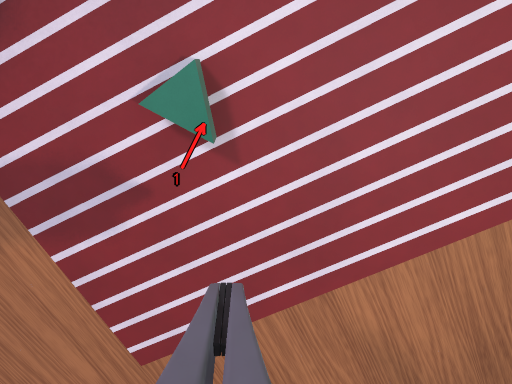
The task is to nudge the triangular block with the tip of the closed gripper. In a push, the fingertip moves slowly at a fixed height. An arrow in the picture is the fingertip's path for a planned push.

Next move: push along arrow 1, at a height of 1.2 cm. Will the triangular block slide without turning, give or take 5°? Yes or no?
No
